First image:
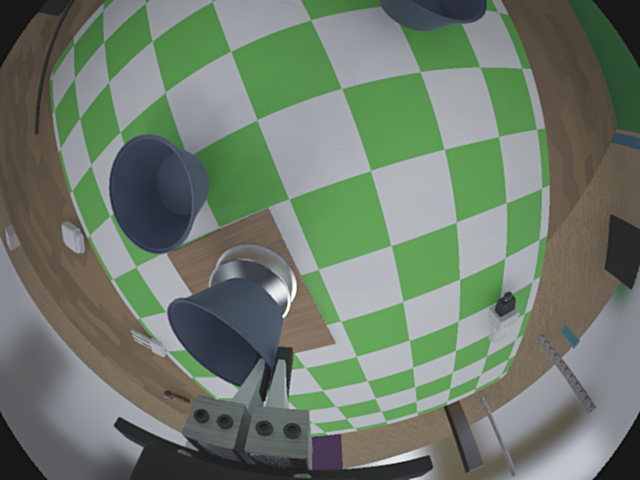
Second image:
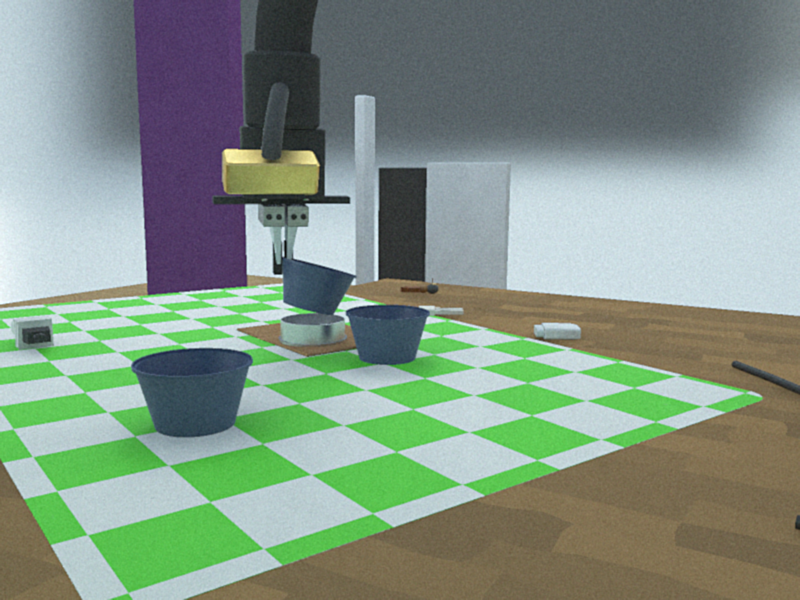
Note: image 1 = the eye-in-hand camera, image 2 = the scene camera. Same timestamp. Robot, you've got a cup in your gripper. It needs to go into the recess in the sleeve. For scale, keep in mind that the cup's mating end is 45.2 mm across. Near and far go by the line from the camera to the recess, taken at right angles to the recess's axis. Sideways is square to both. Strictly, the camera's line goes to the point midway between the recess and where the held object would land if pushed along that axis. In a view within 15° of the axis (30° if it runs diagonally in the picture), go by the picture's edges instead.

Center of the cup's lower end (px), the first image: (249, 308)
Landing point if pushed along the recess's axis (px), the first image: (253, 299)
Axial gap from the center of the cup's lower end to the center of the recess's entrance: 9.1 mm
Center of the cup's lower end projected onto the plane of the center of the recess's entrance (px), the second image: (308, 318)
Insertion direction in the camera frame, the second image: [-0.01, 0.99, 0.16]
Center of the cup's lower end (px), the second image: (308, 308)
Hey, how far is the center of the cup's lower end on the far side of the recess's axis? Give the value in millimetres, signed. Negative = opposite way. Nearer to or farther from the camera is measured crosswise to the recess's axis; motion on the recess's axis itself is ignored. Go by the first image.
0.1
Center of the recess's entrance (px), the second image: (312, 318)
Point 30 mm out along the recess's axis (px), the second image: (312, 284)
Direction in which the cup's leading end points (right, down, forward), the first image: [0.27, -0.40, 0.88]
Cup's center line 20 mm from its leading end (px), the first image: (232, 330)
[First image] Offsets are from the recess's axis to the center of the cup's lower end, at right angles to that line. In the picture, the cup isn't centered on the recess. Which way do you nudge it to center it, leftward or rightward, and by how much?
Leftward, 3.9 mm
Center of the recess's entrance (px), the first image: (247, 297)
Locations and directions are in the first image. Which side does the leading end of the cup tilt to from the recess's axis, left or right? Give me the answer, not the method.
Right
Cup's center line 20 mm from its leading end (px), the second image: (314, 286)
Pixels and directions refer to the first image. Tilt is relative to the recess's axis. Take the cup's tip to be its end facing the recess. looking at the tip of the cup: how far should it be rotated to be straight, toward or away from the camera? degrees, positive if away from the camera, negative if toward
+8°
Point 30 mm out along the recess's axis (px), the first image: (234, 329)
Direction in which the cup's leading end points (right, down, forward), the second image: [-0.26, 0.96, 0.05]
